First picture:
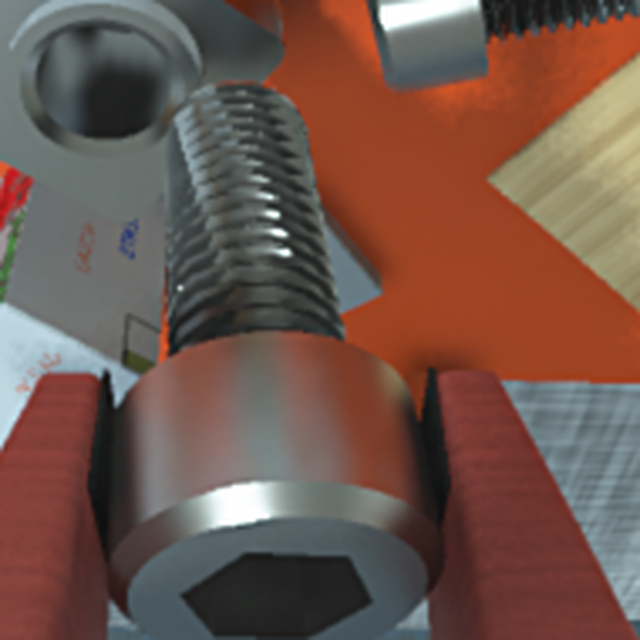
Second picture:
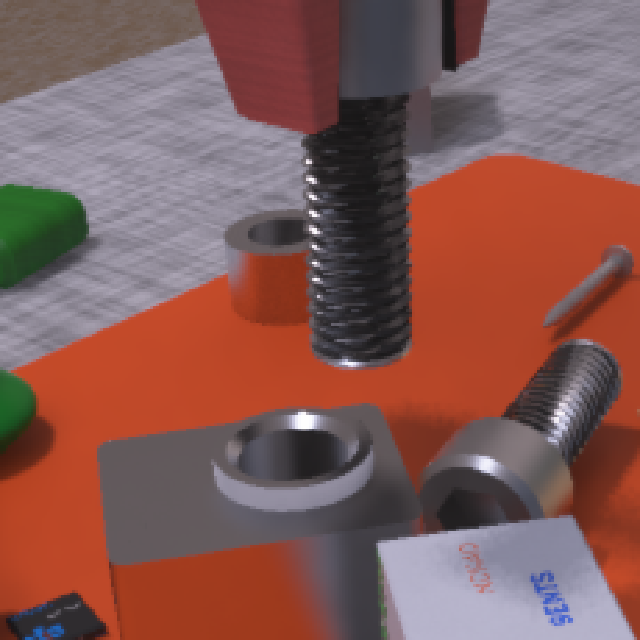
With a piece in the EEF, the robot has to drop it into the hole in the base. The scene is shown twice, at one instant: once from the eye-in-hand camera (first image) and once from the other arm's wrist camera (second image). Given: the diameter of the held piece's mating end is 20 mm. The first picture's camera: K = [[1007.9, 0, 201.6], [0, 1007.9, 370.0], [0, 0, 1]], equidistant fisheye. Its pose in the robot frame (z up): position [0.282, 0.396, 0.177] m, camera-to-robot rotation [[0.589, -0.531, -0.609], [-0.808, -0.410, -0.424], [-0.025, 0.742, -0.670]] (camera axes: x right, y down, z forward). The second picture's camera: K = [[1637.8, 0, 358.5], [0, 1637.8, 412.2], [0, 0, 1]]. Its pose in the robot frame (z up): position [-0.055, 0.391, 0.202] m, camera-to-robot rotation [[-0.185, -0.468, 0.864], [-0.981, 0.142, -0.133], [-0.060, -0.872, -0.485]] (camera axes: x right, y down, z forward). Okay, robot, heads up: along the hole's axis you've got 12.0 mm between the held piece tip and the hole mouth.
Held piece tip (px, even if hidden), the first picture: (235,137)
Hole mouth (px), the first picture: (101,91)
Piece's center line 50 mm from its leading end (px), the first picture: (262,417)
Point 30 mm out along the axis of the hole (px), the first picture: (77,218)
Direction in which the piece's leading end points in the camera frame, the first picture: [-0.03, -0.74, 0.67]
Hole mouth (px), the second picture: (292,446)
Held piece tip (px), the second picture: (361,349)
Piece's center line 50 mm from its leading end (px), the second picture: (354,90)
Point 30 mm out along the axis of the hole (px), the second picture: (278,299)
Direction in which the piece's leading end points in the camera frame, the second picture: [0.03, 0.89, 0.45]
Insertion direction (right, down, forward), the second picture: [0.06, 0.87, 0.49]
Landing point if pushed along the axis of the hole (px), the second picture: (364,404)
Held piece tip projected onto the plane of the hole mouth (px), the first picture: (235,91)
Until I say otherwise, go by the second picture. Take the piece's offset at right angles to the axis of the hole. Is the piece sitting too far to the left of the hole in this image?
No
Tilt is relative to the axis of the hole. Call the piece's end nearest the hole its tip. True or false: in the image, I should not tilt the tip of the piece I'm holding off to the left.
True
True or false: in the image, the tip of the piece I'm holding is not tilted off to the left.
False
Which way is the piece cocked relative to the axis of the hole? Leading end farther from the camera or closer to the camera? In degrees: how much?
Closer, 2 deg
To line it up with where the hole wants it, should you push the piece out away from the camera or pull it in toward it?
Pull in
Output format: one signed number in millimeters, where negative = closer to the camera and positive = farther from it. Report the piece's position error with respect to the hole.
14
